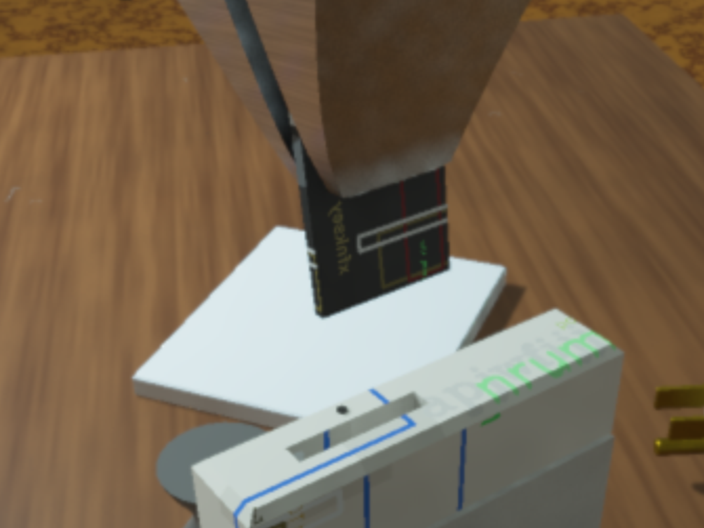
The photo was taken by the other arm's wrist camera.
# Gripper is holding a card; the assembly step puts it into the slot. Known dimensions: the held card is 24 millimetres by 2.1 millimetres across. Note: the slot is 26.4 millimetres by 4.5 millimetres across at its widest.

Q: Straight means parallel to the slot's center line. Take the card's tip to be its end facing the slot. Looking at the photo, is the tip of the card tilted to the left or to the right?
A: To the right.
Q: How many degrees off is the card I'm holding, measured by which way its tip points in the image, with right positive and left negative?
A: 4°
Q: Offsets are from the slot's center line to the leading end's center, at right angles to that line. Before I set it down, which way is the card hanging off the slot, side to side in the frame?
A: Right
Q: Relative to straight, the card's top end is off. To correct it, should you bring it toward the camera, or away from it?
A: toward
